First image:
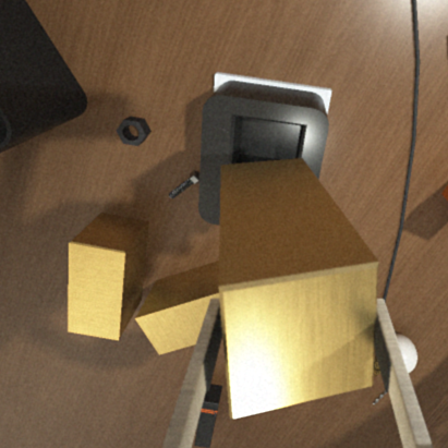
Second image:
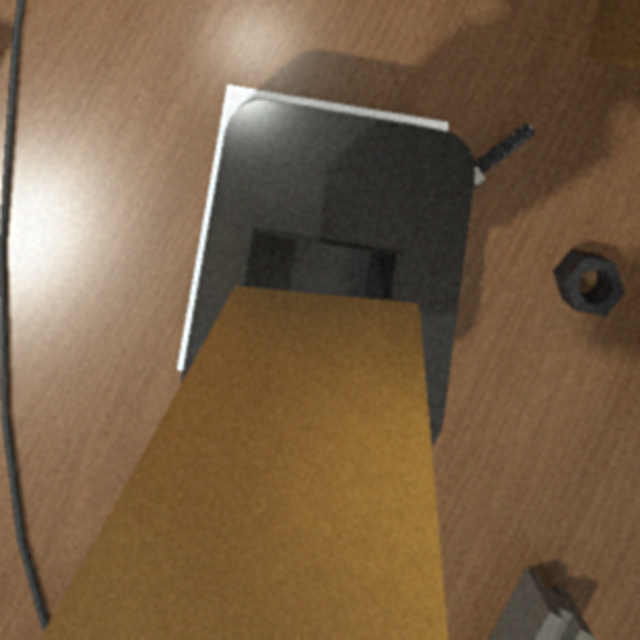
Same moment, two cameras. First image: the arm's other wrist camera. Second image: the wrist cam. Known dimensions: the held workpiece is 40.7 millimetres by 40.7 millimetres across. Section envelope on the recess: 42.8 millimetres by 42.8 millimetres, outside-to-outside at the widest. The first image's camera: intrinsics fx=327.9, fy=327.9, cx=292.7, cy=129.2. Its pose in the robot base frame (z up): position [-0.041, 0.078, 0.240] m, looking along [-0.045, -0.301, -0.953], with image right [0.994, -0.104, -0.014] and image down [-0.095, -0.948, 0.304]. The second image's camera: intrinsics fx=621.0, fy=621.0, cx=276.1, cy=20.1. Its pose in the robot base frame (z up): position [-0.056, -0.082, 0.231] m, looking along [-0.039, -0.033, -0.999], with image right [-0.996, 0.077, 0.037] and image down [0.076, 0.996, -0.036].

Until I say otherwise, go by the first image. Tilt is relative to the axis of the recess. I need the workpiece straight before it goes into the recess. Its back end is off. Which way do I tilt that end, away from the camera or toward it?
Away from the camera.
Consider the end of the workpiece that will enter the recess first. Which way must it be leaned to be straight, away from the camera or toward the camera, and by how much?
Toward the camera, 11°
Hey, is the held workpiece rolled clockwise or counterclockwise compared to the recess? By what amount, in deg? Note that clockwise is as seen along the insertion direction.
8° counterclockwise
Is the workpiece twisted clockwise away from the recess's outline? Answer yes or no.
No
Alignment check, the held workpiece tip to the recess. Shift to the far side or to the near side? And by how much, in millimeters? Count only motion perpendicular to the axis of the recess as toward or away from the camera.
2.1 mm to the near side
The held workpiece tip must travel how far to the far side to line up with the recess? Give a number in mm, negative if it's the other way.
-2.1
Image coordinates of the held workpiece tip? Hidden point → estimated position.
(264, 198)
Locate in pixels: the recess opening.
(265, 153)
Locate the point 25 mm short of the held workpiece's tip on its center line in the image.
(270, 222)
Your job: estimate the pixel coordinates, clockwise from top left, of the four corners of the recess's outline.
(234, 117), (303, 127), (293, 186), (230, 177)
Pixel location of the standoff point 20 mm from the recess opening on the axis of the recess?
(262, 168)
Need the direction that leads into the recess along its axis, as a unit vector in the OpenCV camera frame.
[0.02, -0.37, 0.93]
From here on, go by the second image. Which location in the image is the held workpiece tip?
(323, 382)
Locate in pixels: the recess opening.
(317, 319)
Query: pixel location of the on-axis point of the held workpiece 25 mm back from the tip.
(309, 463)
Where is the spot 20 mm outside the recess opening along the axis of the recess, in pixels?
(326, 347)
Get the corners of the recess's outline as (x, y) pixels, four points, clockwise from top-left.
(258, 234), (398, 257), (377, 405), (234, 383)
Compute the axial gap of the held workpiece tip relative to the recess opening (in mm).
46.5
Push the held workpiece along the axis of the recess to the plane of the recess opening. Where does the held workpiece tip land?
(304, 308)
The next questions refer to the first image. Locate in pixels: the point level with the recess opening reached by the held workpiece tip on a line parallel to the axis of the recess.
(271, 157)
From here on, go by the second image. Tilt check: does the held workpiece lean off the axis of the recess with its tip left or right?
Right
